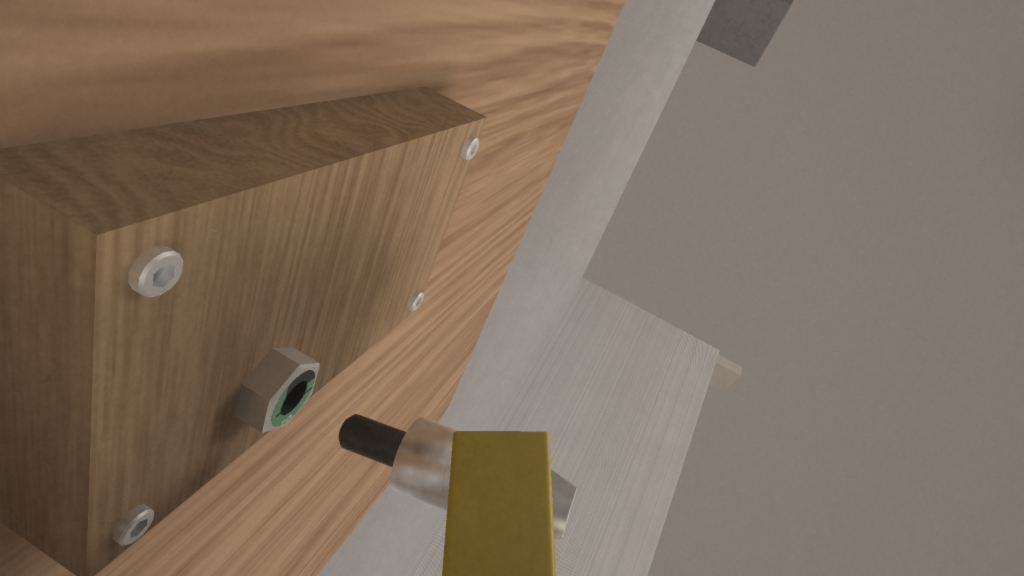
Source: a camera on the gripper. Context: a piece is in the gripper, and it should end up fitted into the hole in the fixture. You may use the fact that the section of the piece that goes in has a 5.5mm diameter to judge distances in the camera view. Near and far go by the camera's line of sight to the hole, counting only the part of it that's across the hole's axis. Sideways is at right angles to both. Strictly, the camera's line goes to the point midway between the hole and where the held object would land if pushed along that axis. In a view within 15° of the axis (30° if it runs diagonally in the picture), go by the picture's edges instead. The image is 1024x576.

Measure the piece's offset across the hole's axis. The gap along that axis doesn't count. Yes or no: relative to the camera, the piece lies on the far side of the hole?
Yes
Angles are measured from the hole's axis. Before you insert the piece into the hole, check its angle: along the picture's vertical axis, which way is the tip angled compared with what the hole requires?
Down
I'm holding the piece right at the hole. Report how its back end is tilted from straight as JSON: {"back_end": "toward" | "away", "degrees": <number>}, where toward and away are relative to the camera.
{"back_end": "toward", "degrees": 9}
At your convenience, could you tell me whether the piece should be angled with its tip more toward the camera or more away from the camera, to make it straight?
Toward
